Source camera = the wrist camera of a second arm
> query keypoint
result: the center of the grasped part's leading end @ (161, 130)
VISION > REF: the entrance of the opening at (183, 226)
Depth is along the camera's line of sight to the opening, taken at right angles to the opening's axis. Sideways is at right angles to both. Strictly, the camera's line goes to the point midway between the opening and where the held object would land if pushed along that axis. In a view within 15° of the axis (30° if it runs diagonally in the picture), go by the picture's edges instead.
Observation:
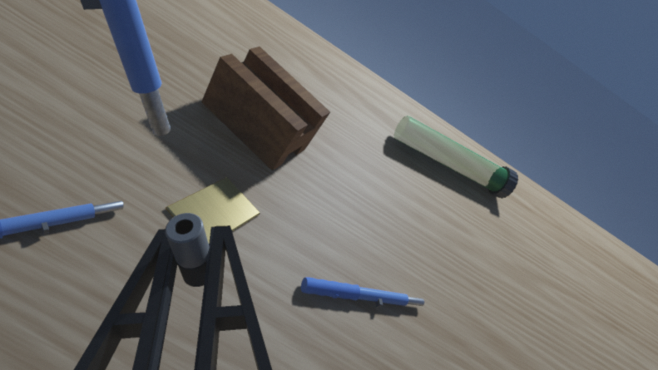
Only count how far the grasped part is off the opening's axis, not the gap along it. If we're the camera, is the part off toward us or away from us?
away from us
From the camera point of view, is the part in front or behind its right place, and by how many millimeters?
Behind, 7.4 mm
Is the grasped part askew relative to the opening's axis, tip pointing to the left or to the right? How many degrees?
1° right
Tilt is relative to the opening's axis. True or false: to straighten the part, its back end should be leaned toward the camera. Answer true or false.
true
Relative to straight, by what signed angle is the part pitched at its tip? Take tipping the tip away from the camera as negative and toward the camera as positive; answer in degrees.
+6°
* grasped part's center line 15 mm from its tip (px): (141, 70)
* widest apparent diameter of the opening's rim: 18 px
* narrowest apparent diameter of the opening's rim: 14 px
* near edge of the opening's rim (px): (185, 233)
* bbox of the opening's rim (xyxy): [175, 219, 192, 233]
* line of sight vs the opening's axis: 37°
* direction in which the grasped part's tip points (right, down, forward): [0.01, 0.74, 0.67]
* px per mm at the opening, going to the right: 4.2
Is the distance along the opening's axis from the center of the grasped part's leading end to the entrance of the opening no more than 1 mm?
no
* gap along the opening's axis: 26.1 mm
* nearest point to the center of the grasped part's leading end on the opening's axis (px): (160, 155)
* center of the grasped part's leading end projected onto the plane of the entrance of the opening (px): (184, 203)
